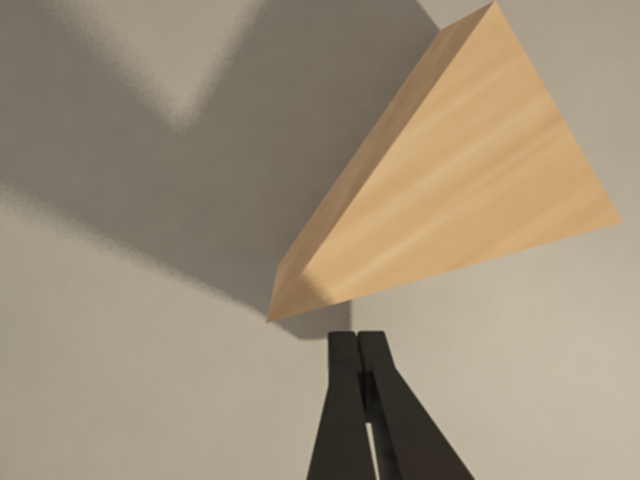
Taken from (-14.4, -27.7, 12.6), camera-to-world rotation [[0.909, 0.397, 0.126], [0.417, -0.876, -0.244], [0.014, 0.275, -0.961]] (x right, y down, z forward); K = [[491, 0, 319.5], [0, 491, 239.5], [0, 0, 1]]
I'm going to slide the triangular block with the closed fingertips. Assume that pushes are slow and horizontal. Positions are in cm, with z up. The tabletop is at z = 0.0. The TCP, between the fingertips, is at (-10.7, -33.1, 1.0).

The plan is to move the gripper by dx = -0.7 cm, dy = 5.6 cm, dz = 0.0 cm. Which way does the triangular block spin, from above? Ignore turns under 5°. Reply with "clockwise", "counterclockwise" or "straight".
clockwise
